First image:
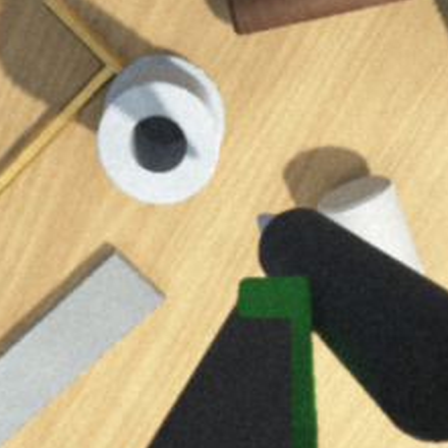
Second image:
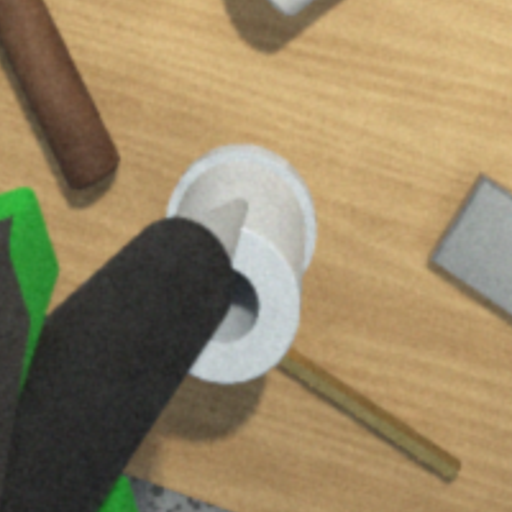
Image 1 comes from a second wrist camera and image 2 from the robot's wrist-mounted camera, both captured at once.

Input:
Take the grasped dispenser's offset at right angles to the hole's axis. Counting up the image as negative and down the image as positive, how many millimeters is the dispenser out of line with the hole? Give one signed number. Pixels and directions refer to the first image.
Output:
+11.6 mm
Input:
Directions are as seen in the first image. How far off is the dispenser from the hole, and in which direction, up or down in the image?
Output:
11.6 mm down
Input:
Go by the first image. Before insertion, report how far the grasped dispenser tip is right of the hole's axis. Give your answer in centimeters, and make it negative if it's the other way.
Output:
2.13
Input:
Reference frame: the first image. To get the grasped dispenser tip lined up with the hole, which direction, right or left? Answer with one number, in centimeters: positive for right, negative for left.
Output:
-2.13
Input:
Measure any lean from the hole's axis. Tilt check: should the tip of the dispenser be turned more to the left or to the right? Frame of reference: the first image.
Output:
right
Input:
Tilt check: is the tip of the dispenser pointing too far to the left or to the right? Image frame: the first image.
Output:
left
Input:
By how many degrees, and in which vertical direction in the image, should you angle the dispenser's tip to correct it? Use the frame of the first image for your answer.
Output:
7° up
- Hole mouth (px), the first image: (158, 144)
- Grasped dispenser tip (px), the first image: (261, 218)
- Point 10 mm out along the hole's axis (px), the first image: (155, 154)
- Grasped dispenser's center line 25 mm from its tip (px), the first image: (289, 241)
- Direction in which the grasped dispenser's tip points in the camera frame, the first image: [-0.22, -0.29, 0.93]
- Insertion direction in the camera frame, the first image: [-0.09, -0.40, 0.91]
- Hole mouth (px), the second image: (222, 304)
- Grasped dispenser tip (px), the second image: (241, 206)
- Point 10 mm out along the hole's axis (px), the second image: (215, 334)
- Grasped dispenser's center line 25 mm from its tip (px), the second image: (195, 259)
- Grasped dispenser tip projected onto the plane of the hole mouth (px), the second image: (251, 163)
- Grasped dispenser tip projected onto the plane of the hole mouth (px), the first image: (256, 194)
